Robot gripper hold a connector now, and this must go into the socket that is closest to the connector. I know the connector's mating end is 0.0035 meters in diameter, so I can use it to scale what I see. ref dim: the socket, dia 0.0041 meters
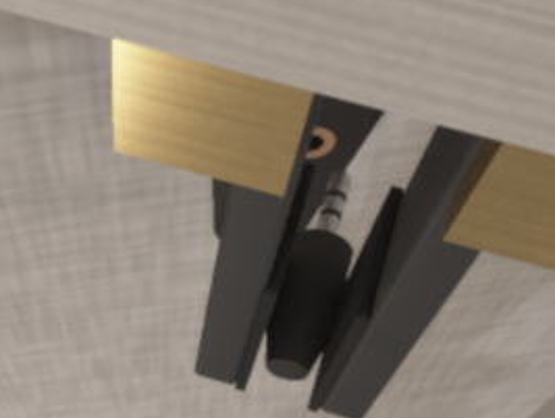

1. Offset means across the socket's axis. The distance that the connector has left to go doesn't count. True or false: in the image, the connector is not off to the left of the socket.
True
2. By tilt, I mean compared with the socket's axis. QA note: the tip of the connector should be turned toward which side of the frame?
Left
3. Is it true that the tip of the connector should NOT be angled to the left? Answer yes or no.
no
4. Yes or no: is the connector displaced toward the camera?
No
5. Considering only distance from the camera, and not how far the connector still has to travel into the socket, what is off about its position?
It is too far from the camera
